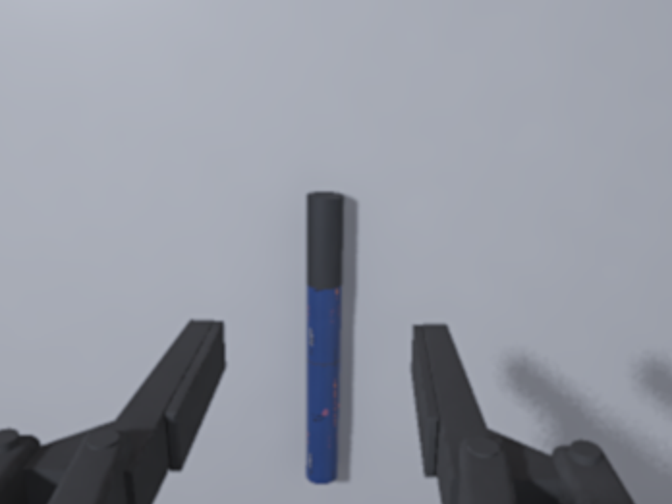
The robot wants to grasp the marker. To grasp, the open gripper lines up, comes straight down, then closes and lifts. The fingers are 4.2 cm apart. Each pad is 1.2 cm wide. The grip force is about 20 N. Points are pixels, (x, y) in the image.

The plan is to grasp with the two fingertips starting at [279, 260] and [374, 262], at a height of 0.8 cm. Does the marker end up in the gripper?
Yes
